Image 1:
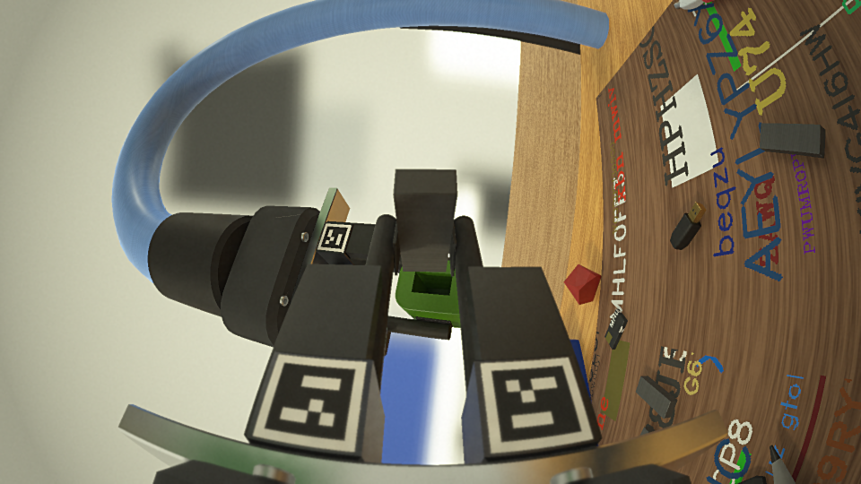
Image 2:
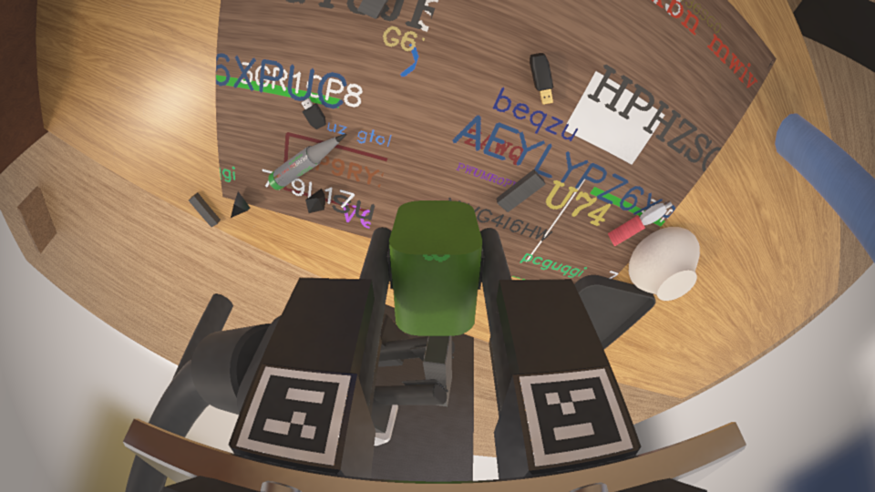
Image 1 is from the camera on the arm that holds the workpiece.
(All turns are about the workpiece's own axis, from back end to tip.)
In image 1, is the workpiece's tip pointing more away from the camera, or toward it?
away
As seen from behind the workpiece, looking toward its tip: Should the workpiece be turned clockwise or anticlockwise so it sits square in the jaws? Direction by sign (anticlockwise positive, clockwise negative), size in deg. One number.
0
